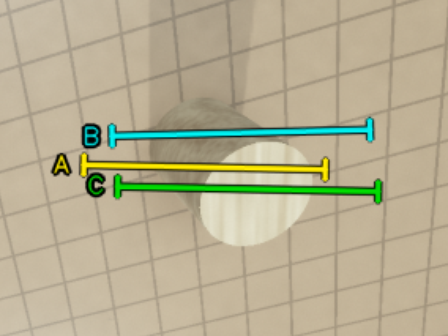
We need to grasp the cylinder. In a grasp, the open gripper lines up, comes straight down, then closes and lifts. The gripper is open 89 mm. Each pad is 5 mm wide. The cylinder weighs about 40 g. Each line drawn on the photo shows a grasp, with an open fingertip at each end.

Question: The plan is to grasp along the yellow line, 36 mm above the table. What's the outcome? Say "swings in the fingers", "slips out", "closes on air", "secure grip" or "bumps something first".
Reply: secure grip
